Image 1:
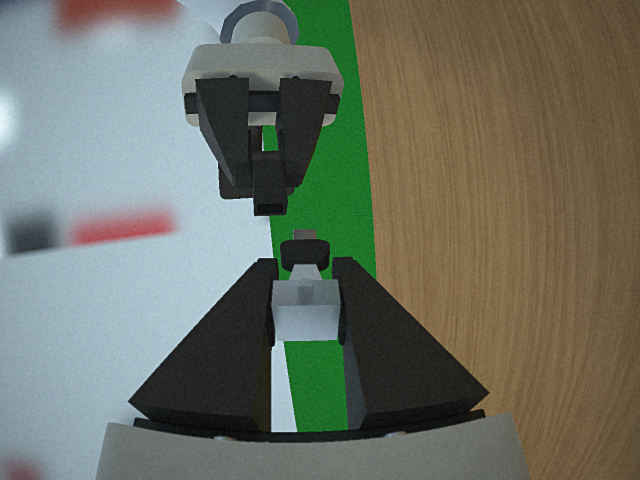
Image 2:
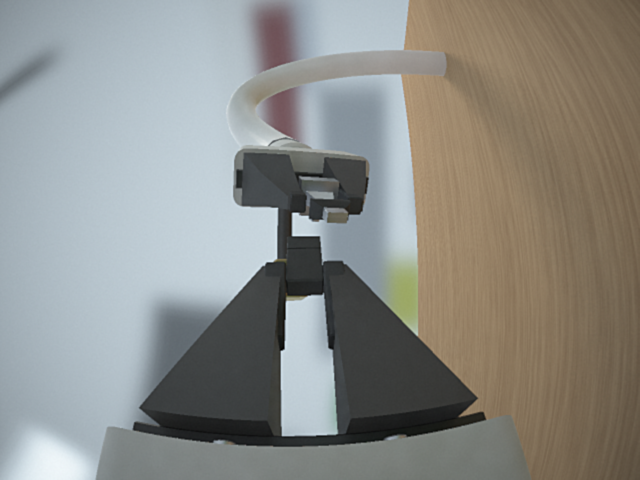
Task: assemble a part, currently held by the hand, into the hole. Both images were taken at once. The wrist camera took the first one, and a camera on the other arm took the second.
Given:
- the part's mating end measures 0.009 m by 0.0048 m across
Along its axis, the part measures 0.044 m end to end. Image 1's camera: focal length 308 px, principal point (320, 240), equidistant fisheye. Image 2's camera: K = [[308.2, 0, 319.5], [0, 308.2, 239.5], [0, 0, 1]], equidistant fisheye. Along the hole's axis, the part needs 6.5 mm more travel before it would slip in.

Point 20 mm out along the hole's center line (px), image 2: (303, 216)

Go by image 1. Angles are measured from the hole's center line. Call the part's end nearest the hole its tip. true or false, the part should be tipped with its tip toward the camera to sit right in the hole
true

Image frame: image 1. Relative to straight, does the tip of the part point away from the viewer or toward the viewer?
away
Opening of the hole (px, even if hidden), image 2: (304, 244)
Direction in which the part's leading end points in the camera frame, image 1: [-0.05, -0.64, 0.77]
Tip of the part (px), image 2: (337, 217)
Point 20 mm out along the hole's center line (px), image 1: (274, 253)

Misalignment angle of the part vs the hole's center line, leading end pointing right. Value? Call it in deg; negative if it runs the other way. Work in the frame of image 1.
6.4

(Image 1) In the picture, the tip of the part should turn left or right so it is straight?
left
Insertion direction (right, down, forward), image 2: [0.05, 0.63, -0.78]

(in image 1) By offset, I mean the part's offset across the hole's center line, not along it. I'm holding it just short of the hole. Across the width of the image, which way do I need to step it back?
To the left.

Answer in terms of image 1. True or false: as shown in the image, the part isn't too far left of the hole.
True
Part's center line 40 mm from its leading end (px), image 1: (306, 313)
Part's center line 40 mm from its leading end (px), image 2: (316, 196)

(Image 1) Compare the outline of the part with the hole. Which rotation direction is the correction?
Clockwise
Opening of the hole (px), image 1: (270, 208)

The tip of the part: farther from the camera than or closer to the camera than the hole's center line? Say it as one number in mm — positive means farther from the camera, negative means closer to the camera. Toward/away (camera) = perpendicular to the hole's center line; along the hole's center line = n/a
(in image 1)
10.5
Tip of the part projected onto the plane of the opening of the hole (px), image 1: (302, 220)
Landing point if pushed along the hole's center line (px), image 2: (339, 227)
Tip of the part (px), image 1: (304, 233)
